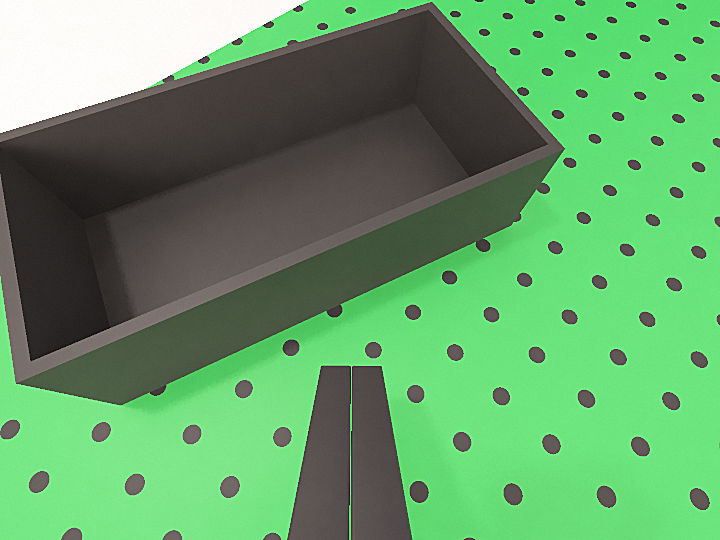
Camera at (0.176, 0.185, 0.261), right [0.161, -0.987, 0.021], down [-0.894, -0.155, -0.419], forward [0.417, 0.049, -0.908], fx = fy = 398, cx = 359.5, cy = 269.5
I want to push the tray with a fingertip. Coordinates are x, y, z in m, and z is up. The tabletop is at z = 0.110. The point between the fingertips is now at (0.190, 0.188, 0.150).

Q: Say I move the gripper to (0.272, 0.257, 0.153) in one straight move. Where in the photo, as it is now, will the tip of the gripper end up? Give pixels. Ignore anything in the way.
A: (199, 126)

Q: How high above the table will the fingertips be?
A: 0.043 m

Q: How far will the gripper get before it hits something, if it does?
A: About 0.030 m

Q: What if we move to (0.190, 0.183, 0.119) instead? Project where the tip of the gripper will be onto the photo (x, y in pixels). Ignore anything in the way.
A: (363, 409)
